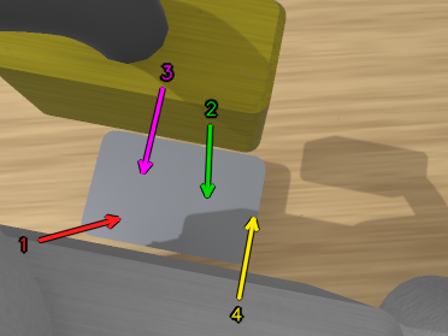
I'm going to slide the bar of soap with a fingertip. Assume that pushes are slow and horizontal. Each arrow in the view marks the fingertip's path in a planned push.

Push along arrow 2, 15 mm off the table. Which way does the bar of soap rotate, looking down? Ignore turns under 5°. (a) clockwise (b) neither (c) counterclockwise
a
